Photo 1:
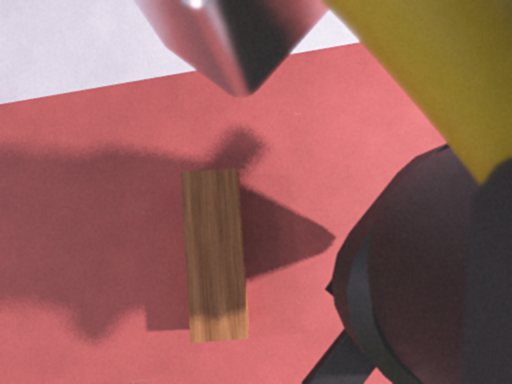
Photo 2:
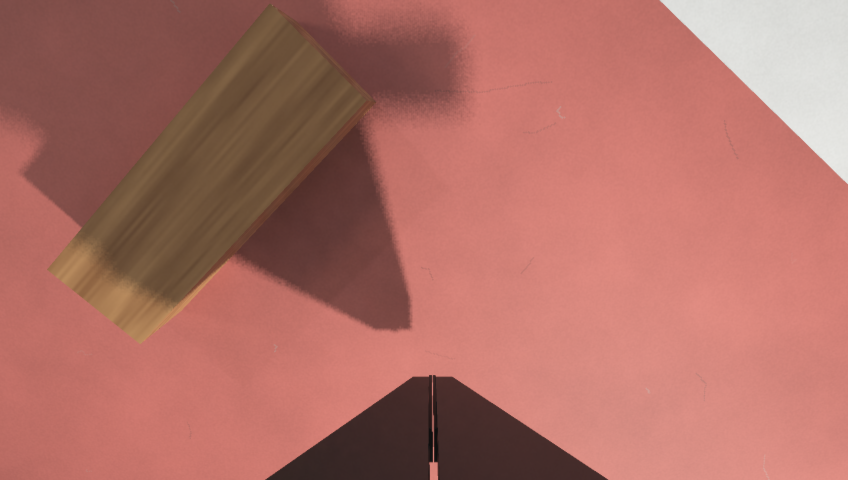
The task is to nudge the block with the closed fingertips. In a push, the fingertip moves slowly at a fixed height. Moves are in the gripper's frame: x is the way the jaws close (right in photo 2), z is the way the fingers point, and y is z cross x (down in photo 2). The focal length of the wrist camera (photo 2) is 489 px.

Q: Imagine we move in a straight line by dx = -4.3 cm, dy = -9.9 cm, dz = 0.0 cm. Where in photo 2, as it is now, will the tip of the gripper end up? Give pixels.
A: (248, 24)

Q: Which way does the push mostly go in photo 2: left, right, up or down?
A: up

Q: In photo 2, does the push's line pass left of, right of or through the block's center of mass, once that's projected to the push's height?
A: Right of it

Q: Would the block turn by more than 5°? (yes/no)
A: yes

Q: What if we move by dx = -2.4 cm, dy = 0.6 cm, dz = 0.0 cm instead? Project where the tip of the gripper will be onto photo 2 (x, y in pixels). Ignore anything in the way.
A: (349, 409)

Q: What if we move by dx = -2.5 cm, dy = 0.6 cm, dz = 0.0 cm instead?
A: (348, 408)
